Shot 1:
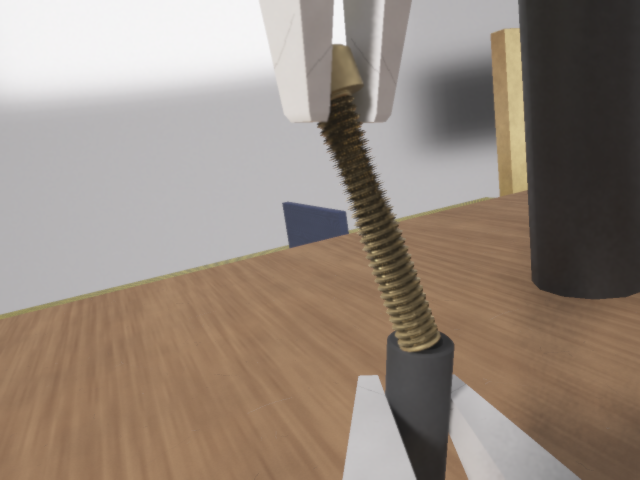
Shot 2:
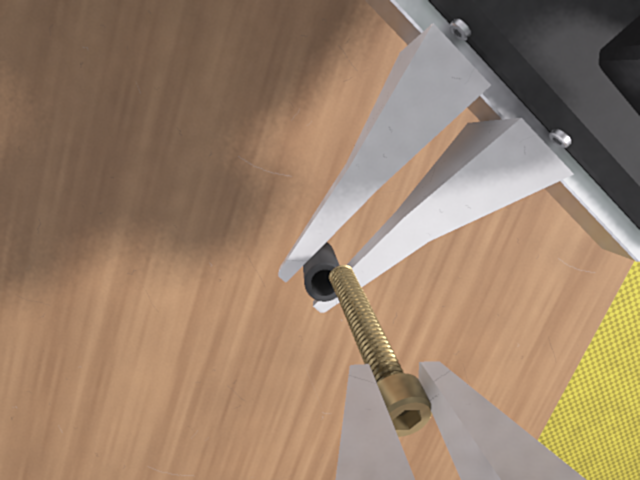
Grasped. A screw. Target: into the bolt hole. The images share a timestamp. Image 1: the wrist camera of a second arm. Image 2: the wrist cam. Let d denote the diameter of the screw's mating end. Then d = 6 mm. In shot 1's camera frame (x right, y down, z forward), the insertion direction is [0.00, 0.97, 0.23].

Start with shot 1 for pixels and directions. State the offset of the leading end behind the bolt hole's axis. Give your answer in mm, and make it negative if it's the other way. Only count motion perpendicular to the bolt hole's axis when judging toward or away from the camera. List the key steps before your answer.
Shot 1: leading end at (420, 342), bolt hole at (420, 339)
Shot 2: leading end at (341, 274), bolt hole at (324, 282)
Let g be the gap along the axis, d the offset away from shot 1's camera, and s the offset to the right in shot 1
s ≈ 0.0 mm
In shot 1 it looks -0.4 mm out along the axis: 0.9 g + 0.43 d = -0.4
In shot 2 it looks 4.2 mm across the axis (right is positive): -0.94 d - 0.33 s = 4.2
Solving: g = 1.7 mm, d = -4.5 mm
So: -4.5
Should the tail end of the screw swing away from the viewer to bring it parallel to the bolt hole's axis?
no
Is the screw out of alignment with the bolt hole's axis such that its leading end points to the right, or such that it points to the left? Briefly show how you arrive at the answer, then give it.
Leading end at (420, 342)
30 mm back along its center line: (343, 135)
If it were straight, that would be at (431, 117)
The difference has a component of 88.5 px to the left
At about 7.92 px/mm, that's 88.5 / 7.92 = 11.2 mm
Its tail end leans asin(11.2 / 30) = 22° that way, so its leading end points to the right
So: right
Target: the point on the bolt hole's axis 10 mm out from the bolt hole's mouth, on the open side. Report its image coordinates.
(423, 275)
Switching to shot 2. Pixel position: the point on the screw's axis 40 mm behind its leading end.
(406, 417)
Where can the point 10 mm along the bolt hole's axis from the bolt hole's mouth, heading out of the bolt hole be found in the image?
(327, 296)
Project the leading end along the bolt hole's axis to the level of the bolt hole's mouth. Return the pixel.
(340, 272)
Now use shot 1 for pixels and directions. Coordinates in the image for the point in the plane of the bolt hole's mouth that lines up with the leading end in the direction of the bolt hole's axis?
(419, 353)
